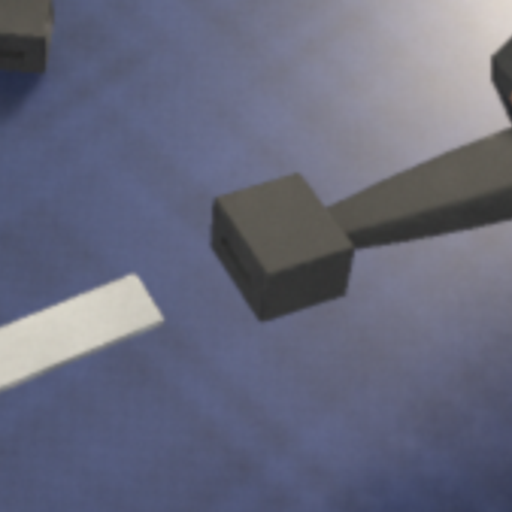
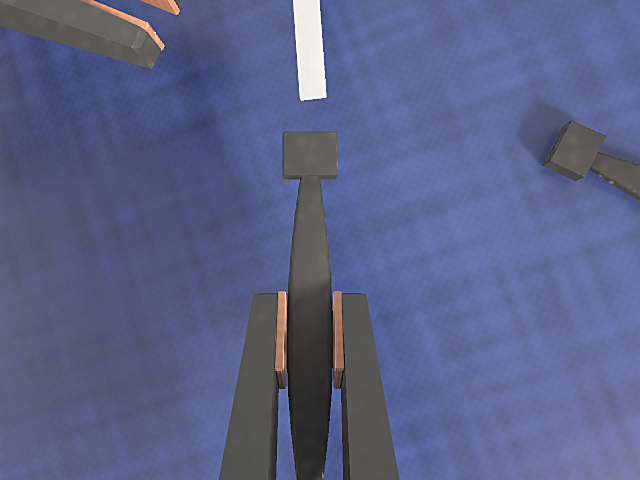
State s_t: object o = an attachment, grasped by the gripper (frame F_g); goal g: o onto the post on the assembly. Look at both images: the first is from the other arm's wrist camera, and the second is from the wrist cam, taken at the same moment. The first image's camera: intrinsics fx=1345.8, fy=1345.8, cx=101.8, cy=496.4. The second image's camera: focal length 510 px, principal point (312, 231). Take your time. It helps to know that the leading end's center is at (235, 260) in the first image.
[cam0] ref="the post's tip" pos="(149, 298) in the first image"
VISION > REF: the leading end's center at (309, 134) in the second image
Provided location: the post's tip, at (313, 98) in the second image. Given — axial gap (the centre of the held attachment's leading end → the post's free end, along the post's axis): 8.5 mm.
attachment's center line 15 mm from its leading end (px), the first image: (376, 216)
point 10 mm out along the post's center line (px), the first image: (242, 260)
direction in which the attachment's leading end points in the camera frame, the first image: [-0.92, 0.32, -0.21]
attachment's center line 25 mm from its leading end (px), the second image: (309, 252)
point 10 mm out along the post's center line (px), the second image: (316, 143)
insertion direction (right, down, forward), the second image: [-0.07, -0.99, 0.08]
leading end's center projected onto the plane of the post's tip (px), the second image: (307, 96)
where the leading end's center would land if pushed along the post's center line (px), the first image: (155, 293)
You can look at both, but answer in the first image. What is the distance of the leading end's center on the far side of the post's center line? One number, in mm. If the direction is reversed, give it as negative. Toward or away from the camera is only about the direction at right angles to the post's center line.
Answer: -2.3
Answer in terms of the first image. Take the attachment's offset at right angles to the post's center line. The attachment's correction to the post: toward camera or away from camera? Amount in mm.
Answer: Away from camera, 2.3 mm.
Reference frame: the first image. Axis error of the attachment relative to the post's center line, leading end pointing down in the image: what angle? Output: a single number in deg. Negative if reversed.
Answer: -5
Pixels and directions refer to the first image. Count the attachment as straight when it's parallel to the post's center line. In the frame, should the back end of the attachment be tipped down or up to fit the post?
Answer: up
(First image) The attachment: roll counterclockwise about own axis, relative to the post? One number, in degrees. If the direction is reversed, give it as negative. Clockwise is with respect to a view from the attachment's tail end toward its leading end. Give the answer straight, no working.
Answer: -9
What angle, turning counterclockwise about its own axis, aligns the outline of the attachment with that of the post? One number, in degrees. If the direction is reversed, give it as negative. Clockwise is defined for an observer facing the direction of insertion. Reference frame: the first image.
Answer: 9
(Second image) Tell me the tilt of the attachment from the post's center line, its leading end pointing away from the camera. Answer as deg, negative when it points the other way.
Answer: -2
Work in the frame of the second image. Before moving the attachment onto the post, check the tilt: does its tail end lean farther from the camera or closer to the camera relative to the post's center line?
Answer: farther
